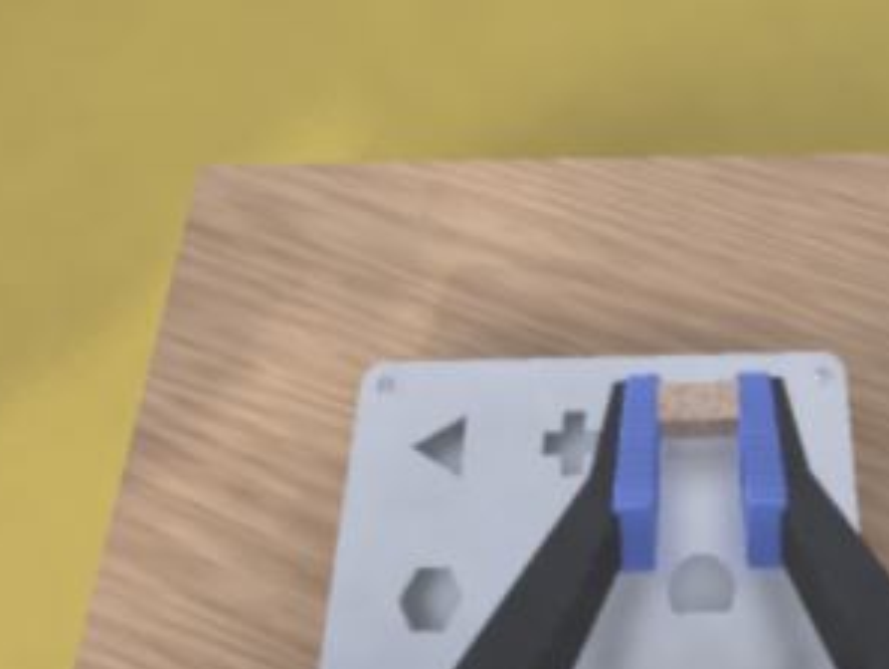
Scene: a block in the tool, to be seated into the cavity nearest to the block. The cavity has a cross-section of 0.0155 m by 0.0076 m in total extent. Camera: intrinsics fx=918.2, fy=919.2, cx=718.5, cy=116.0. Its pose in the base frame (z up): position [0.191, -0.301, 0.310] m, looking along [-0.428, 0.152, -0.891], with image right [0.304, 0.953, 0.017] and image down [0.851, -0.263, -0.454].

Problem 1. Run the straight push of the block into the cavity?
Yes. It's lined up and straight, so guide it straight in.

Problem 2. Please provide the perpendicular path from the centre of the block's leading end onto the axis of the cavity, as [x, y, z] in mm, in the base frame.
[0.0, 0.0, 0.0]

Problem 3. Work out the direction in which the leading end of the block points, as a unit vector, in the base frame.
[0.00, 0.00, -1.00]
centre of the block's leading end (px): (699, 421)
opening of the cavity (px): (699, 439)
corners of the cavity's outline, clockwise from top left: (664, 422), (733, 421), (734, 456), (664, 458)
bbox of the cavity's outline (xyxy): [664, 421, 734, 458]
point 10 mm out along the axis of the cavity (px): (699, 433)
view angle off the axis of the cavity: 7.6 deg
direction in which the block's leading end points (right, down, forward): [-0.02, 0.45, 0.89]

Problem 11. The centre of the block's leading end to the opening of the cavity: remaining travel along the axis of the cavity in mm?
Unclear when looking along the axis: roughly 23 to 46 mm. A side view would help.
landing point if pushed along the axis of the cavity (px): (699, 439)
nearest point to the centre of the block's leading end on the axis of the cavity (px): (699, 421)
